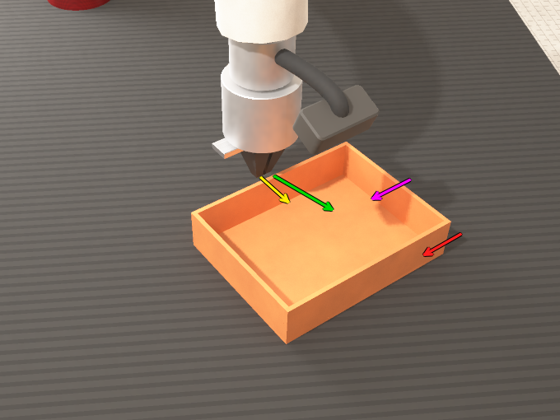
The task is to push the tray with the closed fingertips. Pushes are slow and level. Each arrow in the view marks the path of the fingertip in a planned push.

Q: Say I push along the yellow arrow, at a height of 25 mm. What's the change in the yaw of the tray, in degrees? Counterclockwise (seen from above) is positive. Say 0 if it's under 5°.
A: 0
